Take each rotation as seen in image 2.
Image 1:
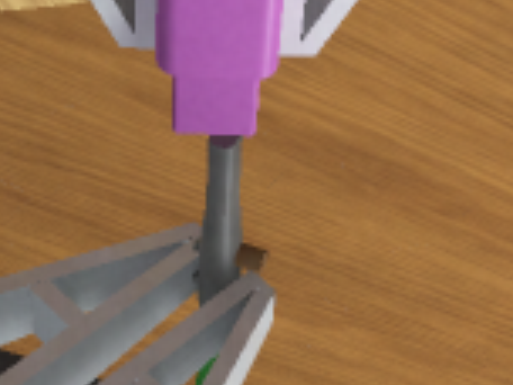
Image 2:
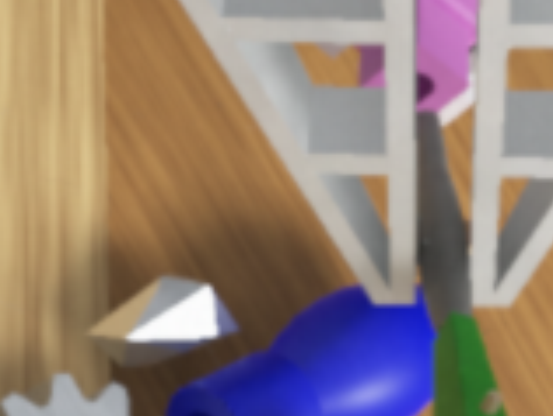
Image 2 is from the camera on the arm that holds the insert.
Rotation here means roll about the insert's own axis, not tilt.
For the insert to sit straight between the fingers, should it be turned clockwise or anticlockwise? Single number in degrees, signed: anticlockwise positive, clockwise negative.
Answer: 23
